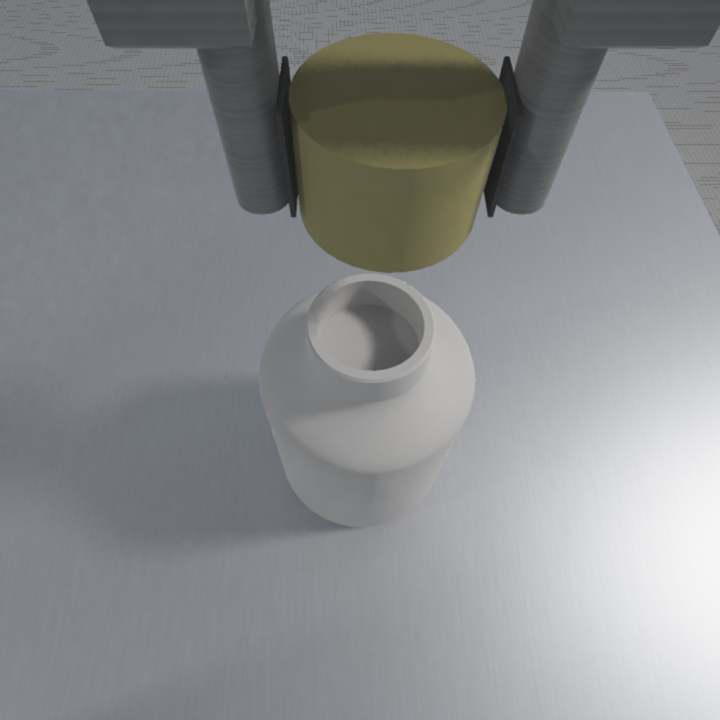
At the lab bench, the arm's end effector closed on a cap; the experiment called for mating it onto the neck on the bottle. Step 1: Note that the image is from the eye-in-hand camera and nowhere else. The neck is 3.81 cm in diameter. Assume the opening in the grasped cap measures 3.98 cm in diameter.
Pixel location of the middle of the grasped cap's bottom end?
[387, 204]
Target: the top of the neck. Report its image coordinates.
[370, 323]
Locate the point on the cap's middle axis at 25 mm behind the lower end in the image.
[396, 114]
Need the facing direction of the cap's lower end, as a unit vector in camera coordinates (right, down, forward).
[-0.03, 0.49, 0.87]
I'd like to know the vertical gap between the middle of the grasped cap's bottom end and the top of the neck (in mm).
32.3 mm
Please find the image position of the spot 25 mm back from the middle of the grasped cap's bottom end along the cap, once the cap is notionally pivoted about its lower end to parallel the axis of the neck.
[396, 114]
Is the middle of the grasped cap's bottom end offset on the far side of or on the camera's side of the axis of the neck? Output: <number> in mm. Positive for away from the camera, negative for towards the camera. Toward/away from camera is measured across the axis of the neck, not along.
14.4
